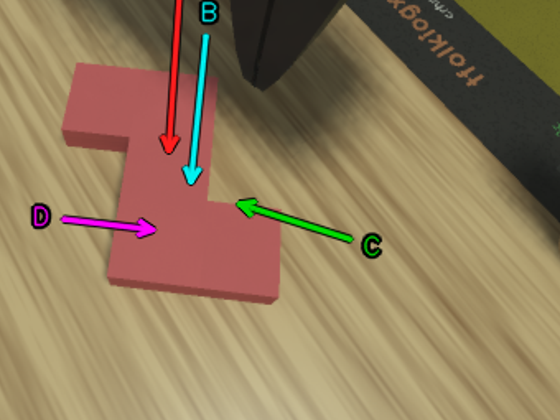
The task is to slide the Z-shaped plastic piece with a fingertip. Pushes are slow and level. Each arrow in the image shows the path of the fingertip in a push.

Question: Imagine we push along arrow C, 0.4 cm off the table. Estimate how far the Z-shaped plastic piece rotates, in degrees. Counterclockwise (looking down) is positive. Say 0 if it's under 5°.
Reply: 0
